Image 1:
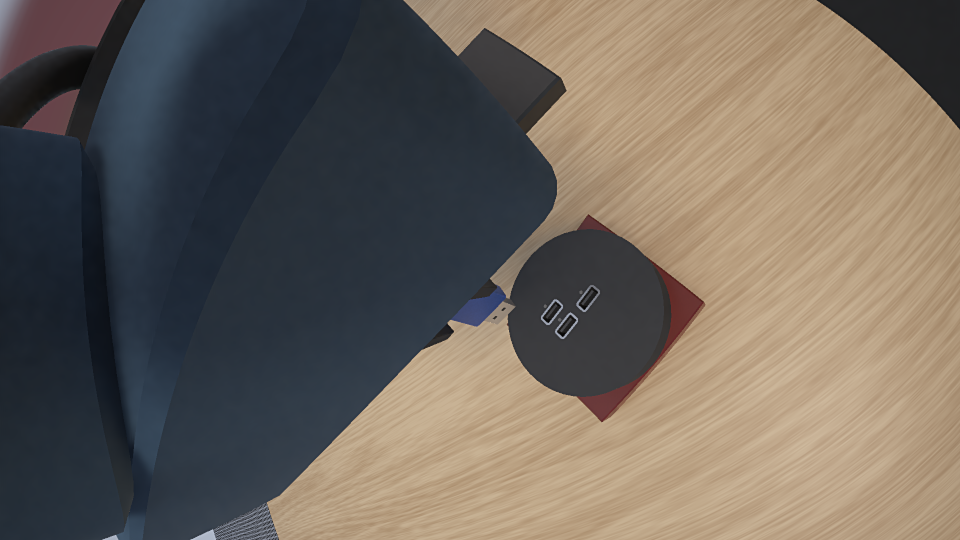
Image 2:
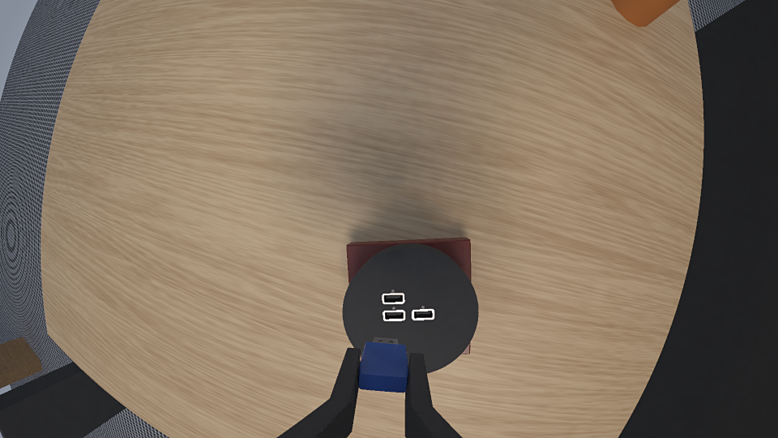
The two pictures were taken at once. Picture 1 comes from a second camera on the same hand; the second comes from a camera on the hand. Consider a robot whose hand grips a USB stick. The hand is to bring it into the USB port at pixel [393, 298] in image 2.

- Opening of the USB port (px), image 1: [551, 312]
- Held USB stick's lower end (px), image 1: [504, 312]
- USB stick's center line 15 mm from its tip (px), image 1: [483, 305]
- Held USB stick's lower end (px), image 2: [385, 341]
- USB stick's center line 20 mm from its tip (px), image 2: [384, 356]
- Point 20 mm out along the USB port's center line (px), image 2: [391, 307]
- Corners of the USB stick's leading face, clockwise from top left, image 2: [374, 336], [398, 338], [397, 347], [373, 345]
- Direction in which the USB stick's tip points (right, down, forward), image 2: [0.01, 0.07, 1.00]
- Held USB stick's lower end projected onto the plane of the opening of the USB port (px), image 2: [392, 307]
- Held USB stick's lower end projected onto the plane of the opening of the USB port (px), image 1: [558, 319]

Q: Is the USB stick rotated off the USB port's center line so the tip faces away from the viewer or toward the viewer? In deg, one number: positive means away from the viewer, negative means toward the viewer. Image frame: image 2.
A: 6

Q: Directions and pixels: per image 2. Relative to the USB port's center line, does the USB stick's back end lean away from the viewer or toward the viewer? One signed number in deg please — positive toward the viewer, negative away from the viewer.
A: 6

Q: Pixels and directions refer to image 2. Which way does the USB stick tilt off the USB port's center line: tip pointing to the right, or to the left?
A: Left

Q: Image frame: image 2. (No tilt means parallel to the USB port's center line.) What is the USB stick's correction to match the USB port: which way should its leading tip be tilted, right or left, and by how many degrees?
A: Right, 2 degrees

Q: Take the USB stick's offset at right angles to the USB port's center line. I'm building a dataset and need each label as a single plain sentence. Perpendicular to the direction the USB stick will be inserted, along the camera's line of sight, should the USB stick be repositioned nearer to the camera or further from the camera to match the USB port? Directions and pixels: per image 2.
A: It should be repositioned nearer to the camera.

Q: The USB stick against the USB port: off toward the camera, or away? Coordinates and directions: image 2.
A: away

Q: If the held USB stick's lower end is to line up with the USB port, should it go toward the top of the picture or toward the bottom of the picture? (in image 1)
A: Up
